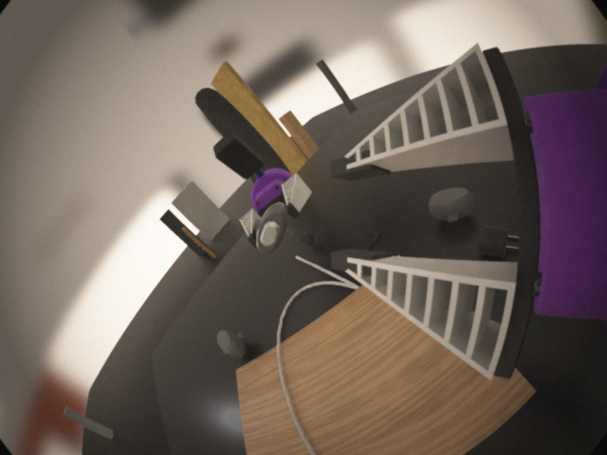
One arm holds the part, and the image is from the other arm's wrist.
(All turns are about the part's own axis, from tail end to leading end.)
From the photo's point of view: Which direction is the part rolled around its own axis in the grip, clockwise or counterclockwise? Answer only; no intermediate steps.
counterclockwise

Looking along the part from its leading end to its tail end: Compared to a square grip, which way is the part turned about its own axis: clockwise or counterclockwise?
counterclockwise

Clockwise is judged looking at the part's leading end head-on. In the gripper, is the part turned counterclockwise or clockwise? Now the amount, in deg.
30.6° counterclockwise

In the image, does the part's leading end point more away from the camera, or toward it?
toward
